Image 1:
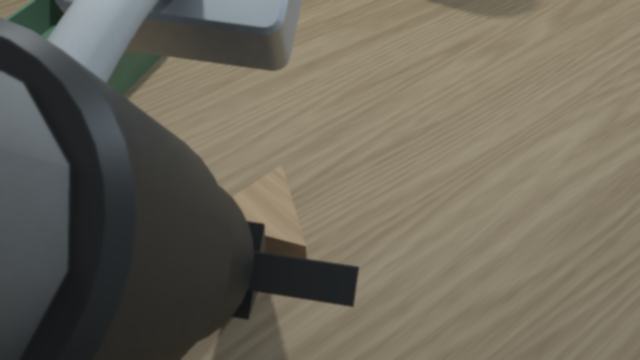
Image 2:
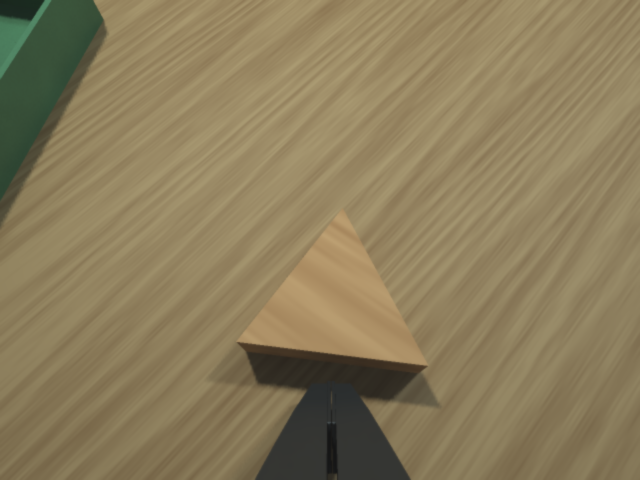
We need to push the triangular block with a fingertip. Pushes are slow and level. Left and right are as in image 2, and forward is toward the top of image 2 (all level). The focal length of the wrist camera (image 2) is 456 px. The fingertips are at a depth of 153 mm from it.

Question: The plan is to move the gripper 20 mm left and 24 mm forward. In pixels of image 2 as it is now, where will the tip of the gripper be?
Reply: [274, 332]

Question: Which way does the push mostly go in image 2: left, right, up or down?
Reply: up

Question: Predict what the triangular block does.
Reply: It slides, and turns clockwise by about 25° (seen from above).
